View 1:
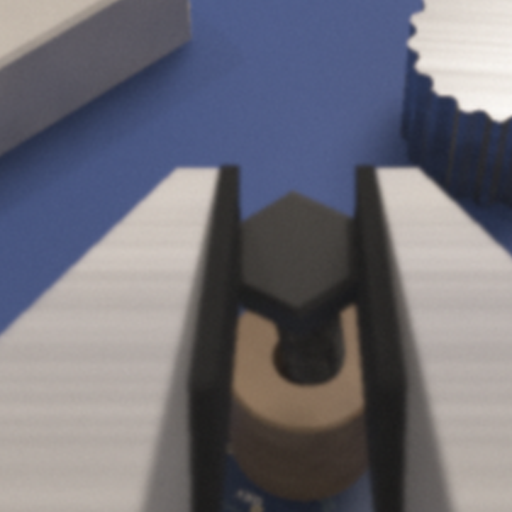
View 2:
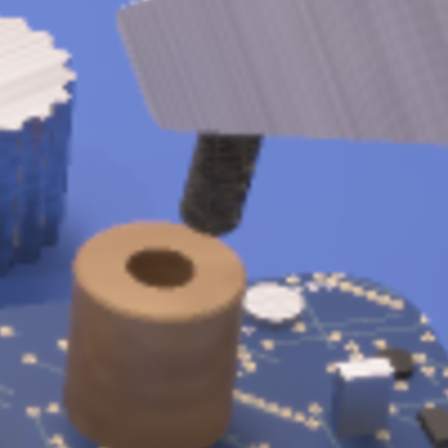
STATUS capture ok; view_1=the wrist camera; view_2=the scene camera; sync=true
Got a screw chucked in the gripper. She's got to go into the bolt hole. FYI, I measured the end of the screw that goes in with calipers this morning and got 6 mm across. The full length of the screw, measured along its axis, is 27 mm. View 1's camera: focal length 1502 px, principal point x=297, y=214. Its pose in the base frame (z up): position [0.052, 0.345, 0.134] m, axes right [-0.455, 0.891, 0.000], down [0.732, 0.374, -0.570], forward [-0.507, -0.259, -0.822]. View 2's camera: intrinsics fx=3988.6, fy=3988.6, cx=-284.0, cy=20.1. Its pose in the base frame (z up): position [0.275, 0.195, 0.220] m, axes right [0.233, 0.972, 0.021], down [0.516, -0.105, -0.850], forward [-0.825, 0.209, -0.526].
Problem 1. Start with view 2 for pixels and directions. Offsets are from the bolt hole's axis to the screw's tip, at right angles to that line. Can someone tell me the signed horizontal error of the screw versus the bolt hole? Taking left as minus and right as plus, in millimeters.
+4.0 mm
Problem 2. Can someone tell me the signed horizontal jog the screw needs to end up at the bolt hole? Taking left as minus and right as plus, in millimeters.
-4.0 mm
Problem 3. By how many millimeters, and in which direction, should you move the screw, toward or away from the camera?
2.2 mm away from the camera
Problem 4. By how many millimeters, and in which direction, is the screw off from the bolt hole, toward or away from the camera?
2.2 mm toward the camera
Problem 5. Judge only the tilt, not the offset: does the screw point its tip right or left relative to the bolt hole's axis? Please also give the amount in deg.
6 deg left
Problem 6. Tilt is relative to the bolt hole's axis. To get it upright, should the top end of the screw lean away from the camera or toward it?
away
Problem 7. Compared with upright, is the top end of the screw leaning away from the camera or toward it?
toward
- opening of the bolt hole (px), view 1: x=304, y=357
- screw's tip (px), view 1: x=315, y=356
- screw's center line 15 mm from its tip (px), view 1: x=304, y=303
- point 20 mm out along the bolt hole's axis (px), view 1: x=305, y=246
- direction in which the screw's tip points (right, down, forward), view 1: [0.07, 0.39, 0.92]
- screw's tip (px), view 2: x=209, y=215
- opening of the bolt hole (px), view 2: x=160, y=268
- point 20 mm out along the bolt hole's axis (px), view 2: x=178, y=90
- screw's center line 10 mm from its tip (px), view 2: x=229, y=139
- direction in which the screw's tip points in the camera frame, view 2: [-0.10, 0.73, 0.68]
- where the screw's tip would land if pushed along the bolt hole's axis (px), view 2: x=202, y=286
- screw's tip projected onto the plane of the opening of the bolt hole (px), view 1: x=314, y=397
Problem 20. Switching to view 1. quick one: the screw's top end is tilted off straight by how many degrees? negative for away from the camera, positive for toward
+12°
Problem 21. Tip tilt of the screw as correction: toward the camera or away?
As correction, the tip should be tilted 12° toward the camera.
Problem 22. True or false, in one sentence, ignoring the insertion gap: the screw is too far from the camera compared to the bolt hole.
False, it is not too far from the camera.
